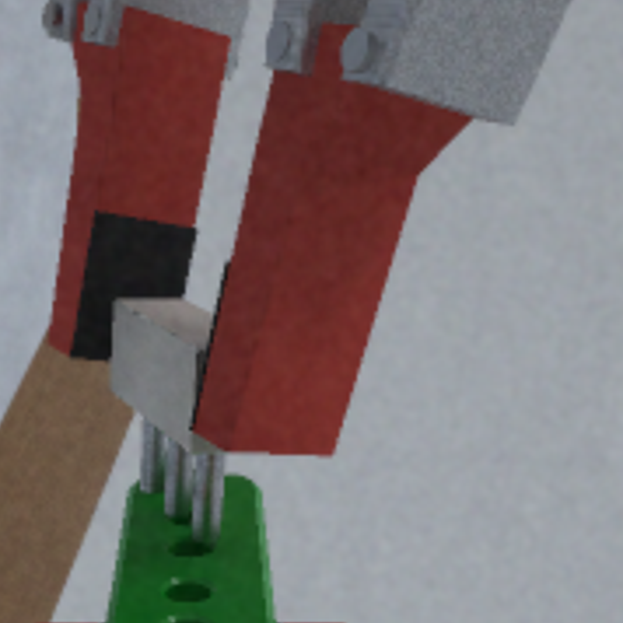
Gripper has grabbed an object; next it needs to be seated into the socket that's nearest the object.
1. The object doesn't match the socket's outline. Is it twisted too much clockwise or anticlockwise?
anticlockwise

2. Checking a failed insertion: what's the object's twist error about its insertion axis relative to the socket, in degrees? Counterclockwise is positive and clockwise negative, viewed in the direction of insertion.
23°

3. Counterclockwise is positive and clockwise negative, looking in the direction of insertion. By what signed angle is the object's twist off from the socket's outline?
+23°

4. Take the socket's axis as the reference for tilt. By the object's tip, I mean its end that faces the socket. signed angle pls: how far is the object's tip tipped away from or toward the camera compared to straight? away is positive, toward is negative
-3°

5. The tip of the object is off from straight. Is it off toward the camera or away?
toward

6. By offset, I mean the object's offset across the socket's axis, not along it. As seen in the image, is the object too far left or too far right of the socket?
Too far left

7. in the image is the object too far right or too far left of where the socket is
too far left

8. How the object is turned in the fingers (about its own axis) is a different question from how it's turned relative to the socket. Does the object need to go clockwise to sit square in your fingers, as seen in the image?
No

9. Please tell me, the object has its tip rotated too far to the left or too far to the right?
Too far to the left.

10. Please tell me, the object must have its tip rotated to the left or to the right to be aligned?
To the right.

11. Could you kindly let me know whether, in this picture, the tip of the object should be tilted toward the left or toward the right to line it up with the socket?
The tip should be tilted toward the right.
